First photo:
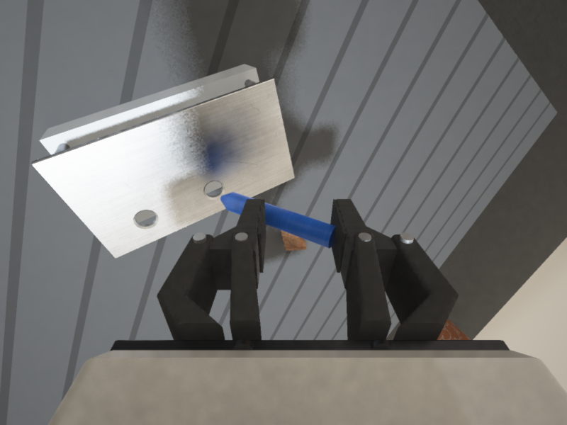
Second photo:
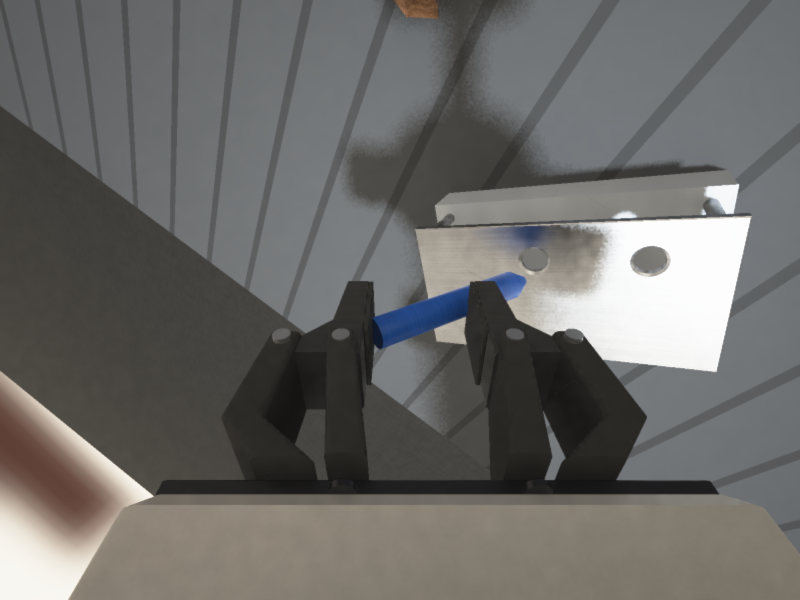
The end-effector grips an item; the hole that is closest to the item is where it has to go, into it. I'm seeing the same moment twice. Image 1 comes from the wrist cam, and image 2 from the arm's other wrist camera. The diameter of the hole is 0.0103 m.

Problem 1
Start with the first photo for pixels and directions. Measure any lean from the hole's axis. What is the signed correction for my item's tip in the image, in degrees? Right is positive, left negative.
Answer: 32°
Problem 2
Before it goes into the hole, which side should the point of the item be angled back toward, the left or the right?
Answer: It should be angled back toward the right.
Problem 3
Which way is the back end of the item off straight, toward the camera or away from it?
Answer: Away from the camera, by 12°.
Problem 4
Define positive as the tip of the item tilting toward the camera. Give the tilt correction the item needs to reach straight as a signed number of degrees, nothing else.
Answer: -12
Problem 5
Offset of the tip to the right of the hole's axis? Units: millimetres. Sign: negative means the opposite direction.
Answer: 1.8
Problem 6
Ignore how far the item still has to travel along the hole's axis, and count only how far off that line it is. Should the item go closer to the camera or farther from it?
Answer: Farther
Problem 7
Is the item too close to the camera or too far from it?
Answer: Too close
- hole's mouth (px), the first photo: (214, 190)
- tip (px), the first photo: (222, 198)
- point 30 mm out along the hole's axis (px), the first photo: (229, 217)
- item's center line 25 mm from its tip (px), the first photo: (261, 211)
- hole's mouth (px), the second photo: (533, 261)
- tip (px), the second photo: (523, 280)
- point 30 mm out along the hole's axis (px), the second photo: (518, 298)
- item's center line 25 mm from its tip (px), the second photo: (471, 299)
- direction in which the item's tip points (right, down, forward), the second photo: [0.86, -0.28, 0.43]
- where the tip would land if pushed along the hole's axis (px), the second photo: (529, 264)
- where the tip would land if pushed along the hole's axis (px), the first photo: (216, 186)
